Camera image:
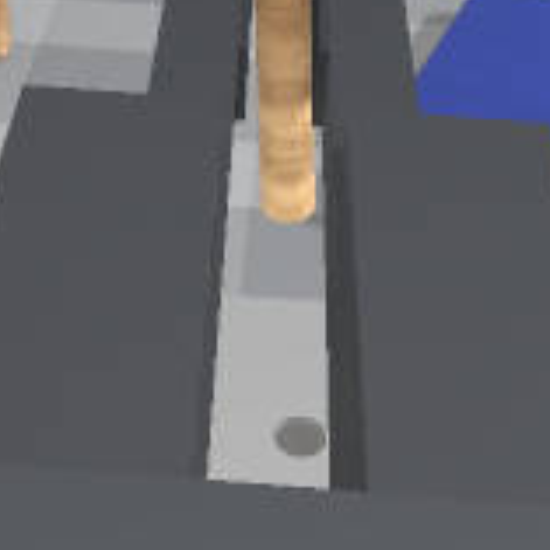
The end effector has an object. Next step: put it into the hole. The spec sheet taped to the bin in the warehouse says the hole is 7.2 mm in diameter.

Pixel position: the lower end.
[287, 205]
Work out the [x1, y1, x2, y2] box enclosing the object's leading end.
[260, 188, 314, 222]
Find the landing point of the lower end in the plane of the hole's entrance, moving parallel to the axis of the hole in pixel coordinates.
[272, 439]
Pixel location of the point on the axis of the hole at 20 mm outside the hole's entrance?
[308, 323]
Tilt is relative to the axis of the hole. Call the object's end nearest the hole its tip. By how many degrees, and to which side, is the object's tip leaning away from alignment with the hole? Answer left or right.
4 degrees, right
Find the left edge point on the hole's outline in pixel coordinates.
[274, 433]
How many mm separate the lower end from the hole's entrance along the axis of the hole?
39.8 mm
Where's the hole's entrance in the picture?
[299, 436]
